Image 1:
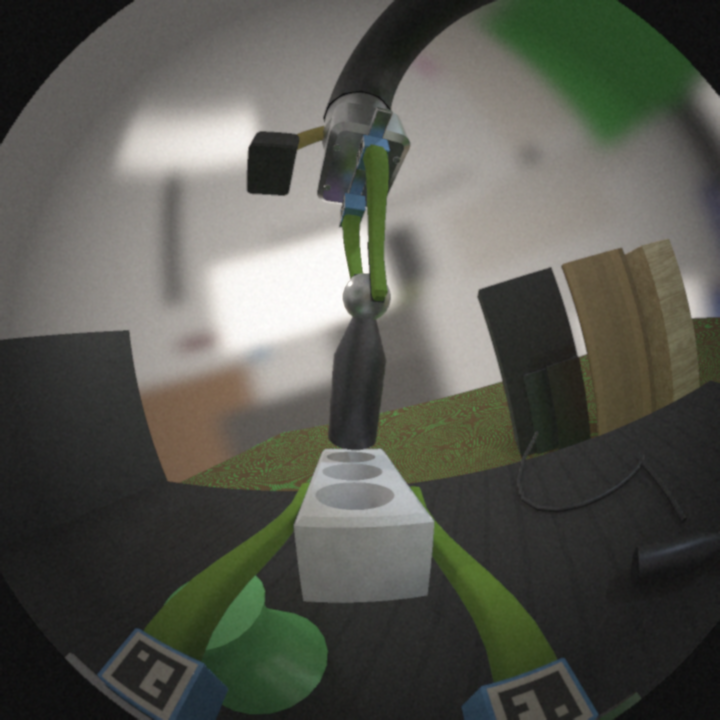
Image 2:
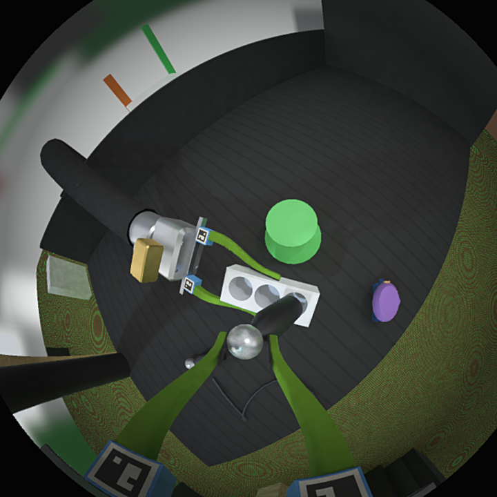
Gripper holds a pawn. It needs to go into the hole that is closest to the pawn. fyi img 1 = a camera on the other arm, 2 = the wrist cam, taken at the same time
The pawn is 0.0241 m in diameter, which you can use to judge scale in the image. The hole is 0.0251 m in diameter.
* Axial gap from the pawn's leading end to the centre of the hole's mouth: 10 mm
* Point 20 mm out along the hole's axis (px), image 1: (350, 418)
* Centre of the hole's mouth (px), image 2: (294, 304)
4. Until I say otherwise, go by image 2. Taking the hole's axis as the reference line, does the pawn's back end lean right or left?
Left
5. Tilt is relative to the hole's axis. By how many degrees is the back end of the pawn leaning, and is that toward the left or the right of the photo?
19.4°, toward the left.
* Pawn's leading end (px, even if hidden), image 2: (290, 308)
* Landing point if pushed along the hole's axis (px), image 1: (352, 458)
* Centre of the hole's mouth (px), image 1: (350, 456)
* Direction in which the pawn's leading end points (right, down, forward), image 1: [-0.11, 0.98, 0.19]
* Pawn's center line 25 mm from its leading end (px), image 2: (277, 317)
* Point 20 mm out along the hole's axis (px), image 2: (293, 312)
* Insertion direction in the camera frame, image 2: [0.21, -0.03, 0.98]
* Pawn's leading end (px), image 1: (352, 438)
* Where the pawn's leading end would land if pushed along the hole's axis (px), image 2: (290, 304)
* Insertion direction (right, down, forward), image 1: [0.00, 0.99, -0.13]
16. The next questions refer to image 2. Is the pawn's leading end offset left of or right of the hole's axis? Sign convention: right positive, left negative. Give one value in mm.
-4
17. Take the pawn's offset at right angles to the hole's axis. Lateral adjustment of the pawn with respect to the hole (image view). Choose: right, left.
Right
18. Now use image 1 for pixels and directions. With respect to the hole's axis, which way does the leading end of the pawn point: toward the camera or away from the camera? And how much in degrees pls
18.9° away
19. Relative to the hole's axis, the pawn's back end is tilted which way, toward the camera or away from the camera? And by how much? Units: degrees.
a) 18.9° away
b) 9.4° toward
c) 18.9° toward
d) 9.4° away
c
